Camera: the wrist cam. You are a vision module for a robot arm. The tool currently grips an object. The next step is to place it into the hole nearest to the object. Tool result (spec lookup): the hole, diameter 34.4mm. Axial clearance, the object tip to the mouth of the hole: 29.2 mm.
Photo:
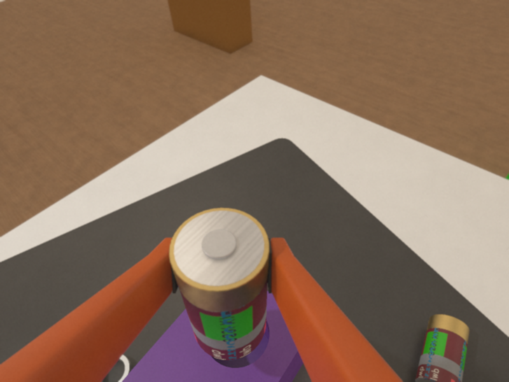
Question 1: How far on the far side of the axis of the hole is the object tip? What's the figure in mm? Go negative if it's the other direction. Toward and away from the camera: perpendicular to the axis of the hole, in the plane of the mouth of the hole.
-5.7
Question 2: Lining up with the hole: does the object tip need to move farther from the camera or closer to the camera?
Farther
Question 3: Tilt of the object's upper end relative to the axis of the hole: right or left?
Right
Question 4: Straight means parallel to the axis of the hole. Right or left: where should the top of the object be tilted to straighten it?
left
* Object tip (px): [229, 322]
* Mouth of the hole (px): [237, 333]
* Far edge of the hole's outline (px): [229, 303]
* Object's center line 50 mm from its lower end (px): [221, 262]
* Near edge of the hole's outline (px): [245, 366]
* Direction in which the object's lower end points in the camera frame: [0.01, 0.69, 0.73]
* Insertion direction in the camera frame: [0.05, 0.67, 0.74]
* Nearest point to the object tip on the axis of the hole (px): [231, 309]
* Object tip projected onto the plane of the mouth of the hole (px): [235, 344]
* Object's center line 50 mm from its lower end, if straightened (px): [214, 265]
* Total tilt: 3°
